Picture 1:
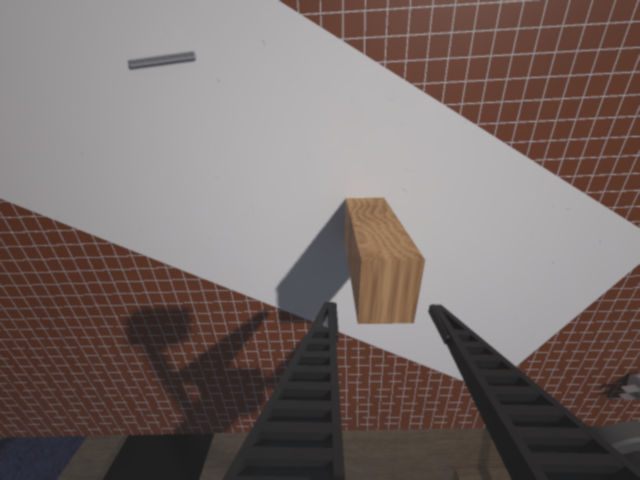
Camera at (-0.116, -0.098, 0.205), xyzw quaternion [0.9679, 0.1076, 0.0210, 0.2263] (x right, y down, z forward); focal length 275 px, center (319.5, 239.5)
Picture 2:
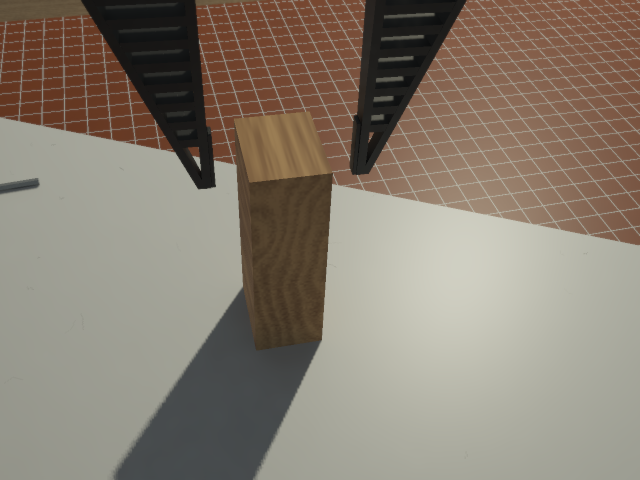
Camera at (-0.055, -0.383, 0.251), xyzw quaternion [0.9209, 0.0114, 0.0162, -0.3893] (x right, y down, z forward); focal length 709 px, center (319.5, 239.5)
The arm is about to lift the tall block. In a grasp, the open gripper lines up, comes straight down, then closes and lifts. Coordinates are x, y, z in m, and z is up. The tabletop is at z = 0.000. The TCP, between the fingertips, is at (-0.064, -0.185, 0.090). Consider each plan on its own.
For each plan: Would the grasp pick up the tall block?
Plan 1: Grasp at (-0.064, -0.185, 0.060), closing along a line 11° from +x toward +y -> Yes
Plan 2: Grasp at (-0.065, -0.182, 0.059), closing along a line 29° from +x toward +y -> Yes
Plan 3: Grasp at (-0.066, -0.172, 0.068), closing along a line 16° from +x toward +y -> Yes
